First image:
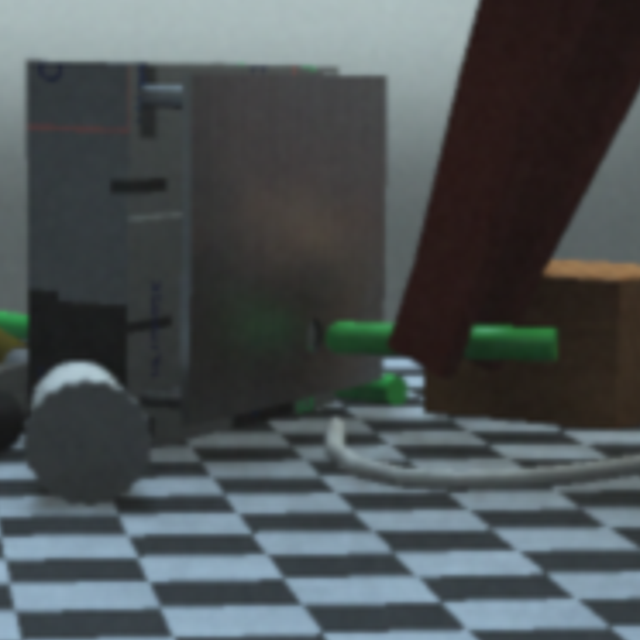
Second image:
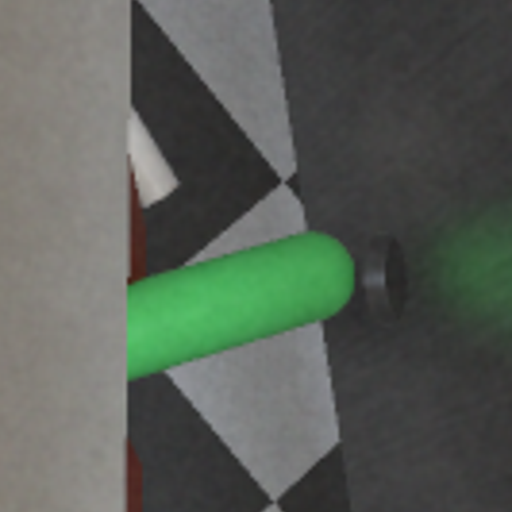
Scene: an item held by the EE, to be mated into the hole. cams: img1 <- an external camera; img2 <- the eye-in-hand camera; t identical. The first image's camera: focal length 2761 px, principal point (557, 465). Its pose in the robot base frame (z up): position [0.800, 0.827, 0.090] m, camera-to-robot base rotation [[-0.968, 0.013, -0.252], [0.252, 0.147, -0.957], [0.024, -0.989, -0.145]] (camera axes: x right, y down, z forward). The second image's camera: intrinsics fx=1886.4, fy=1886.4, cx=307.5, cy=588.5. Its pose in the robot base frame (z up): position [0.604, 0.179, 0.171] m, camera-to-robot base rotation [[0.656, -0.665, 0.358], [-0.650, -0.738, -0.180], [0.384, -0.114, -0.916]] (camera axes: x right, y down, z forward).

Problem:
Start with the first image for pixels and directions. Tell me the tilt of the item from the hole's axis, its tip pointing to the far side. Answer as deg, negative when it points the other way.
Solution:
-12.1
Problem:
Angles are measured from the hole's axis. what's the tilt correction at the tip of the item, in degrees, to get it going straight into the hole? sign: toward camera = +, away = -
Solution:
-12.1°
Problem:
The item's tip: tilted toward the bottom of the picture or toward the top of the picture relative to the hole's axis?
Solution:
down
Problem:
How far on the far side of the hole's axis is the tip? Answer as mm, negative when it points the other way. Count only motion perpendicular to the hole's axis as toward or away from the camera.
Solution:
-1.4
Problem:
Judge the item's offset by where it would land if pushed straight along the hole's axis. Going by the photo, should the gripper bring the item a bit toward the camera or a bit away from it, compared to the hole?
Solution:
A bit away from the camera, 1.4 mm.
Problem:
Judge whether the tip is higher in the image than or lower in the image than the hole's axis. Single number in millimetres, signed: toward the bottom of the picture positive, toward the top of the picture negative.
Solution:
0.1
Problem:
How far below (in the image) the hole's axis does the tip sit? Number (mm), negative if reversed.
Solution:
0.1
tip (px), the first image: (325, 337)
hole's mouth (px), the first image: (315, 336)
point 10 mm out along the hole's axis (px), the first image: (352, 338)
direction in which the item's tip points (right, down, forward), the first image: [-0.99, -0.04, 0.14]
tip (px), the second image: (347, 265)
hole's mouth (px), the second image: (385, 278)
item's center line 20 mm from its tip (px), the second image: (147, 326)
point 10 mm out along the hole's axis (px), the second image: (282, 285)
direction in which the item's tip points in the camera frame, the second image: [0.85, -0.33, 0.40]
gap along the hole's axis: 3.5 mm
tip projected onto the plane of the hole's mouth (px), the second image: (382, 263)
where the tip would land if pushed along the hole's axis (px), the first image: (312, 336)
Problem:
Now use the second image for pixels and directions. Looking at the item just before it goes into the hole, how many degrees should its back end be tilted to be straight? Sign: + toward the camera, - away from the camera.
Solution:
-3.3°
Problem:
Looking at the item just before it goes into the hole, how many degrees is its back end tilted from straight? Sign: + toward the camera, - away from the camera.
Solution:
+3.3°
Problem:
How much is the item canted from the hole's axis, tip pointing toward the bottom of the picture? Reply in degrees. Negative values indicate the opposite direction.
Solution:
-11.8
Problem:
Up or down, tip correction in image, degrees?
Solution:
Down 11.8°
